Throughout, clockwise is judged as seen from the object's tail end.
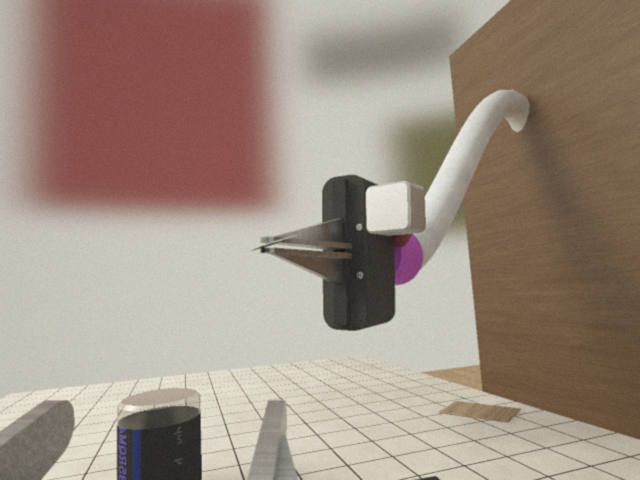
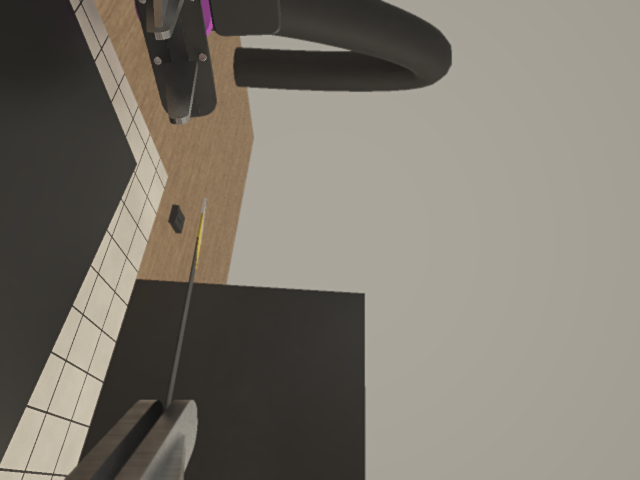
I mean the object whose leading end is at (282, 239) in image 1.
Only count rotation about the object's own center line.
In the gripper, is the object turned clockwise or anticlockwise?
Clockwise
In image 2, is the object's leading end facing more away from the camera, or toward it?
Away
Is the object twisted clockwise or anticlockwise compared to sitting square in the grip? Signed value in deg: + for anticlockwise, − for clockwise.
-16
